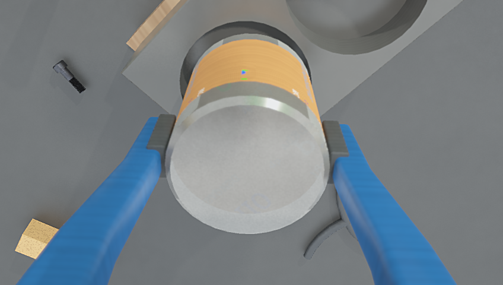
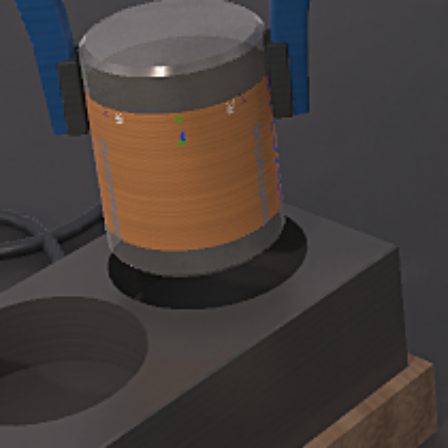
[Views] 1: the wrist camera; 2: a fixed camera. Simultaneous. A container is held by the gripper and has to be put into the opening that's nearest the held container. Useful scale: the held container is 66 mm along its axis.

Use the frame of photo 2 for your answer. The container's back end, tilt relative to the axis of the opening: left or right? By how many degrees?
0°

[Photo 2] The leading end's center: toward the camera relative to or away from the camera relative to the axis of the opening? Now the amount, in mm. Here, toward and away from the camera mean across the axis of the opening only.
1.3 mm toward

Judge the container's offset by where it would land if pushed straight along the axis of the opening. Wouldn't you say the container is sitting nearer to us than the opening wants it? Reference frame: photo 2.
Yes

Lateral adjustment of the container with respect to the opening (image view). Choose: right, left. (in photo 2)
Right

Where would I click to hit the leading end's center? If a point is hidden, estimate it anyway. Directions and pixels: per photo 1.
(250, 91)

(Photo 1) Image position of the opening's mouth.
(245, 86)

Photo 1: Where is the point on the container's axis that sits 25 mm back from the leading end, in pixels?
(249, 116)

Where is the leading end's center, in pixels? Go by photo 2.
(196, 232)

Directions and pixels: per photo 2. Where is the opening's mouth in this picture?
(207, 253)

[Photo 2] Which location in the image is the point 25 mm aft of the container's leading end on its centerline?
(187, 158)

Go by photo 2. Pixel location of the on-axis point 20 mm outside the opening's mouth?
(199, 195)

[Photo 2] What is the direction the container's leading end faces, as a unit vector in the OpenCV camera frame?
[0.10, 0.92, 0.37]

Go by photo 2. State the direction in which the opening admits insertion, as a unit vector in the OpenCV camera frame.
[0.10, 0.92, 0.37]

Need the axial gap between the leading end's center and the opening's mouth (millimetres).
8.4

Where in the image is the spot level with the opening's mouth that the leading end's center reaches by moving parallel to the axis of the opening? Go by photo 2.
(200, 256)

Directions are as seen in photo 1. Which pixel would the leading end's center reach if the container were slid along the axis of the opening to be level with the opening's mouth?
(250, 83)

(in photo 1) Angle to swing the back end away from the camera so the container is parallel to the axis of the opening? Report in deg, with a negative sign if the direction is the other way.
0

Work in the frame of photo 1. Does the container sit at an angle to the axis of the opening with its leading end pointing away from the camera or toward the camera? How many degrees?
0°
